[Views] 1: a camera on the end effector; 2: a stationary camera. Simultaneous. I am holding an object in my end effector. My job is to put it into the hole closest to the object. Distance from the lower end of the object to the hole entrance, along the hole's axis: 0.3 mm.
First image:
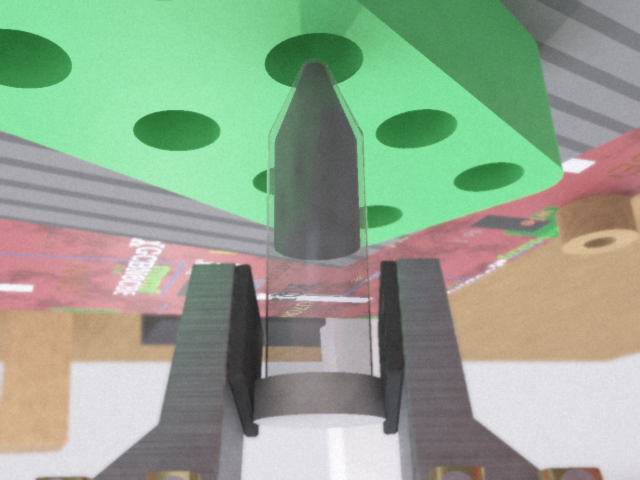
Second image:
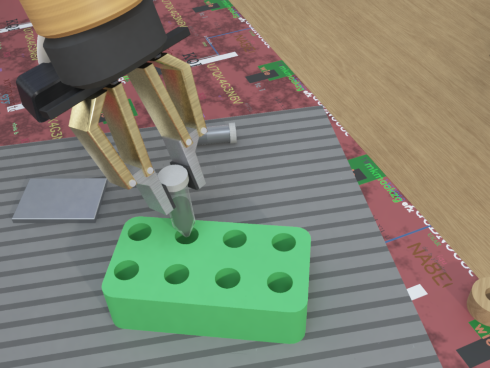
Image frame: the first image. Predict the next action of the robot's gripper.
Swing the object's tail end 4° right, pivoting on its leading end. Then push it straight in.
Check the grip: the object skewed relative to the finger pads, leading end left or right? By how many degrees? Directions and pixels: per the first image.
0°
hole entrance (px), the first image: (314, 62)
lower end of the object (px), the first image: (314, 64)
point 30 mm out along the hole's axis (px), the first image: (326, 207)
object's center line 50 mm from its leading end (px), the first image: (318, 320)
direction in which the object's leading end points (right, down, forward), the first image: [-0.02, -0.94, 0.34]
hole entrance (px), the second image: (186, 235)
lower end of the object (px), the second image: (186, 235)
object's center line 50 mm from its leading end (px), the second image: (176, 191)
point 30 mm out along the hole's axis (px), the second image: (182, 208)
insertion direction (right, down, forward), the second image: [0.03, 0.73, 0.69]
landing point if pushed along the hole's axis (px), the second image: (186, 235)
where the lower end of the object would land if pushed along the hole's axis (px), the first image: (314, 63)
